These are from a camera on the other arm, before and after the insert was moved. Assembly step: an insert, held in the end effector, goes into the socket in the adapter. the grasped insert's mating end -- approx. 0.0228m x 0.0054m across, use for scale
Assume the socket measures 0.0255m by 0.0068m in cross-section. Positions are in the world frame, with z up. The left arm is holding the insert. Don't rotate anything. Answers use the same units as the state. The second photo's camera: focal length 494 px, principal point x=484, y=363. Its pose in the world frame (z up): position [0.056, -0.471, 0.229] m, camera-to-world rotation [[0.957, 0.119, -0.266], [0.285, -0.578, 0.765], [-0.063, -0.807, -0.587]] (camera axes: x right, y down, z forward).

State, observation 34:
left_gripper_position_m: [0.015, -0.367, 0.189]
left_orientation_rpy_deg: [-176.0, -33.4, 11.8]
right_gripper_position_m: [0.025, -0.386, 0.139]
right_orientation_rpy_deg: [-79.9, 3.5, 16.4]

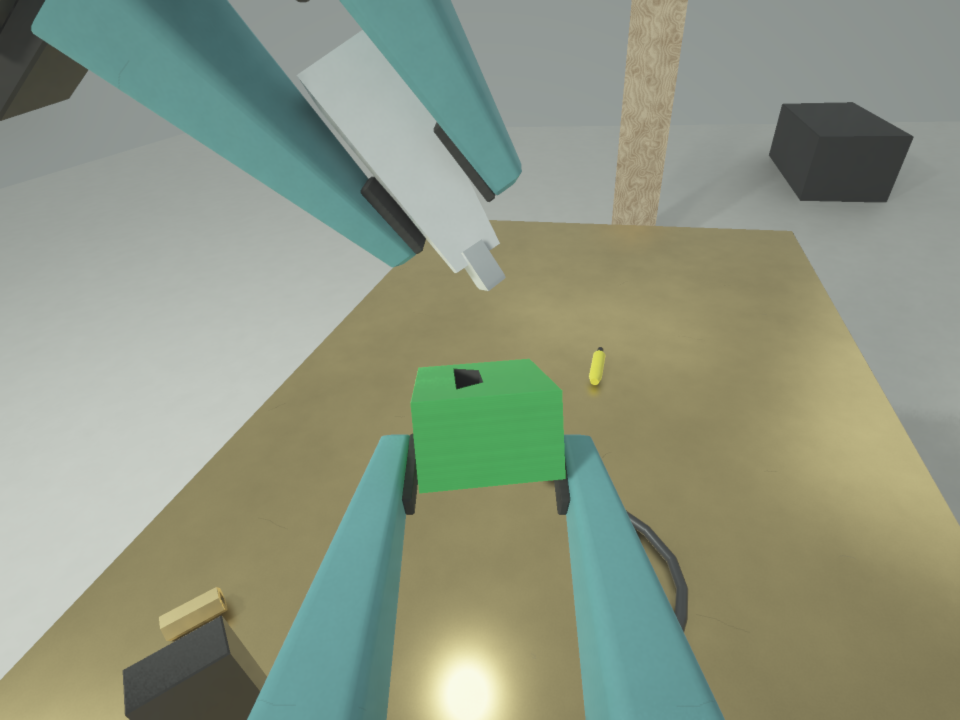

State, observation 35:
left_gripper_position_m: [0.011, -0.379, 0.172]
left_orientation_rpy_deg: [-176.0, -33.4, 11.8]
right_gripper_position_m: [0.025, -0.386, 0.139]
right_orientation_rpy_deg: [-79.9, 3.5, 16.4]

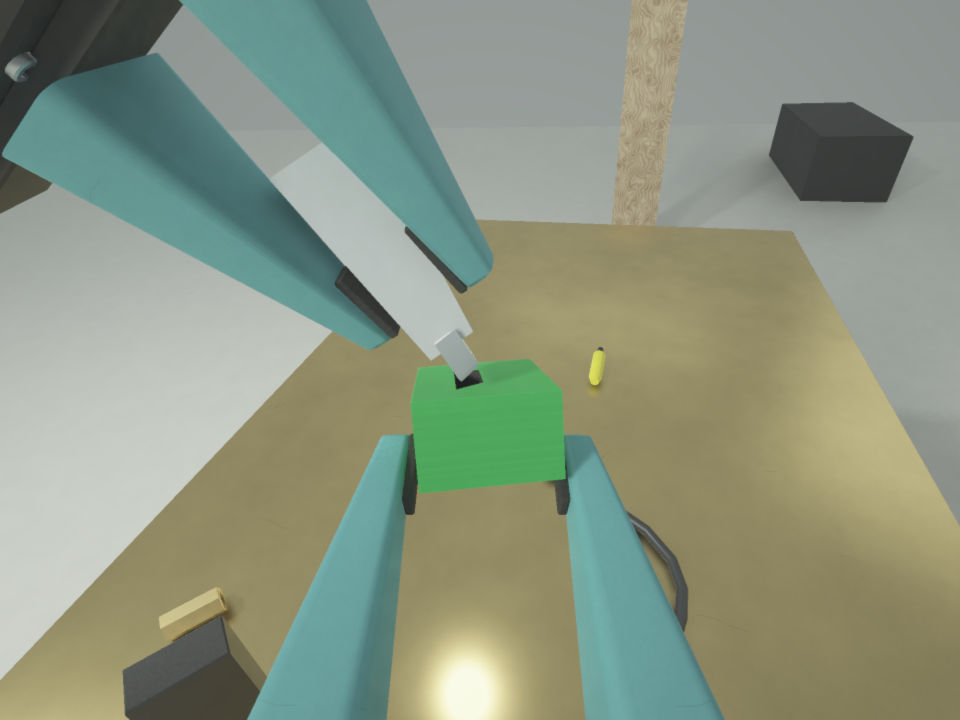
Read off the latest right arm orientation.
[-79.9, 3.5, 16.4]
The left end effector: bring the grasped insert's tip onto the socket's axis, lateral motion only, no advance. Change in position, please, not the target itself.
[-0.002, 0.005, -0.002]
